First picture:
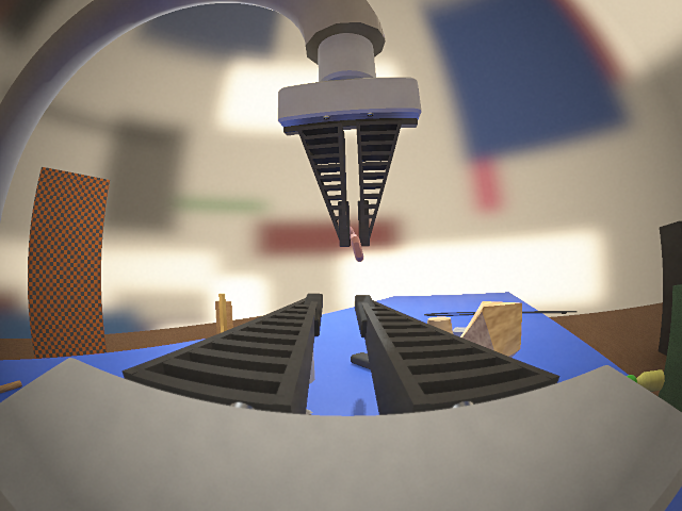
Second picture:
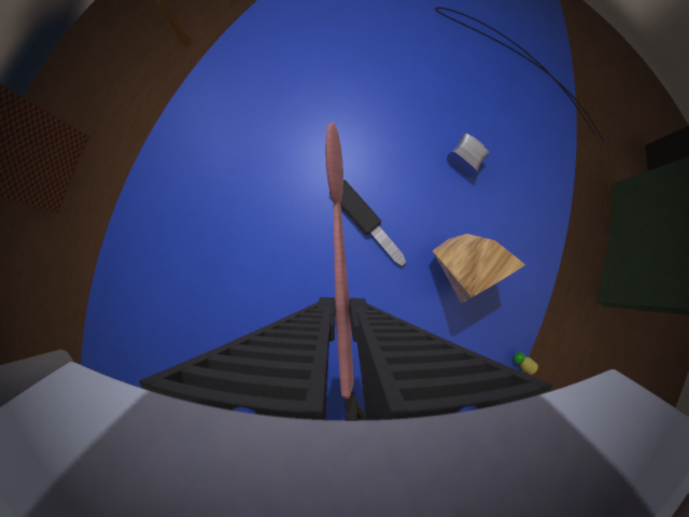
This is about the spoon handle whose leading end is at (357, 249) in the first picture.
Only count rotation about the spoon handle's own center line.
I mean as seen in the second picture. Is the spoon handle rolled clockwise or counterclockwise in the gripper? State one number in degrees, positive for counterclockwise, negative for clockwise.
-12.5
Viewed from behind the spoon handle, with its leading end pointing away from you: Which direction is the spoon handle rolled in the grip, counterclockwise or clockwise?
Clockwise
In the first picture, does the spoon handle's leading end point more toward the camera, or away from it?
Toward
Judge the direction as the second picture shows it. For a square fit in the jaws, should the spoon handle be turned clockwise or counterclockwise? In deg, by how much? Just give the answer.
Counterclockwise, 12.5°
